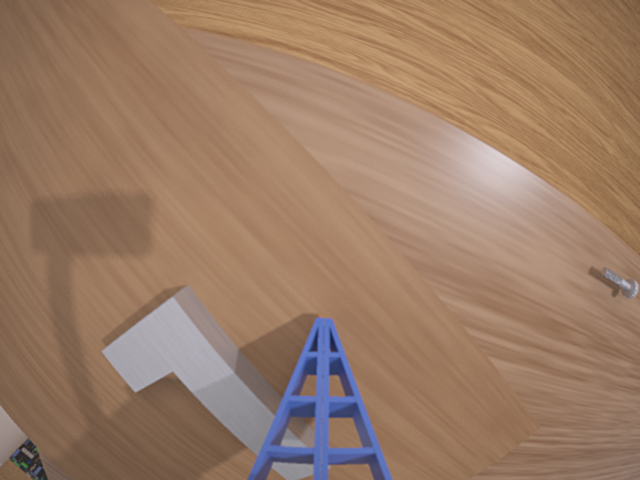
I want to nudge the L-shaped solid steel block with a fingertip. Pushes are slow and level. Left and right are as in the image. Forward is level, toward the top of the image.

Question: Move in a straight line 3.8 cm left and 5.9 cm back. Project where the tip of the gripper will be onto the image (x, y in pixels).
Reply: (250, 423)

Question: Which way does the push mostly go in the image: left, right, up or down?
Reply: down

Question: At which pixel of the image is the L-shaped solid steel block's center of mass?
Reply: (218, 390)

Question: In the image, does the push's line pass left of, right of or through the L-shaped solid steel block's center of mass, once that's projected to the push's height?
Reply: Right of it

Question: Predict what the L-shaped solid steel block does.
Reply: It slides, and turns clockwise by about 30° (seen from above).

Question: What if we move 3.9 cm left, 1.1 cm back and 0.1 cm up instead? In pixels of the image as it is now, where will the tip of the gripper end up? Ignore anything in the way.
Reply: (236, 348)

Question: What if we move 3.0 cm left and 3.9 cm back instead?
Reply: (261, 395)

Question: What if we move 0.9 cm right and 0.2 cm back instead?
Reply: (344, 332)
